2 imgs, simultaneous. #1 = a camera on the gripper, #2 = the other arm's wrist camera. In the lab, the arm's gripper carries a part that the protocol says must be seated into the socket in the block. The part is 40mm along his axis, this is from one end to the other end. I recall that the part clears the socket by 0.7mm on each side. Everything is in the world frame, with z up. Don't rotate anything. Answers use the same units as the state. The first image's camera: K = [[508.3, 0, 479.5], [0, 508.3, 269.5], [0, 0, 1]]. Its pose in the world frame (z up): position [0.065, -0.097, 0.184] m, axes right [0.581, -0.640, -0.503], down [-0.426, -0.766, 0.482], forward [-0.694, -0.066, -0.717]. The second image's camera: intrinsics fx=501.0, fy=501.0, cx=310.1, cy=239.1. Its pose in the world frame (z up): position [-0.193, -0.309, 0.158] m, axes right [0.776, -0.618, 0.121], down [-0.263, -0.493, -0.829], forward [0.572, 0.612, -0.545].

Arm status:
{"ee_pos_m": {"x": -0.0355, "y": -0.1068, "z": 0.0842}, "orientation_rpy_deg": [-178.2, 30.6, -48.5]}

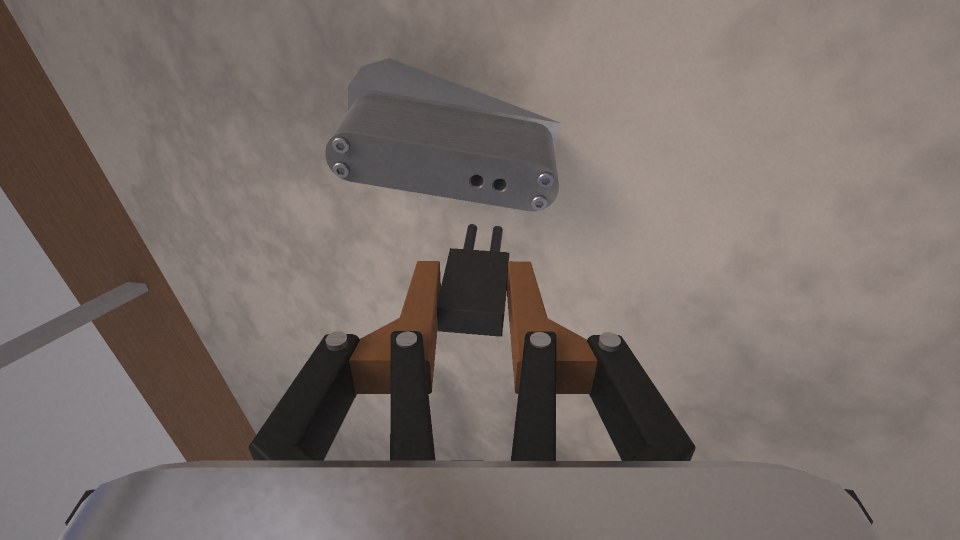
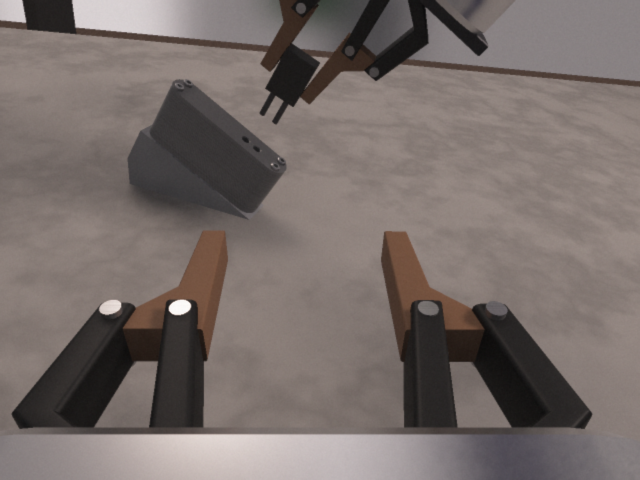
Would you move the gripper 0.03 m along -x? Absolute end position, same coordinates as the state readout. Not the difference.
{"x": -0.0655, "y": -0.1068, "z": 0.0842}
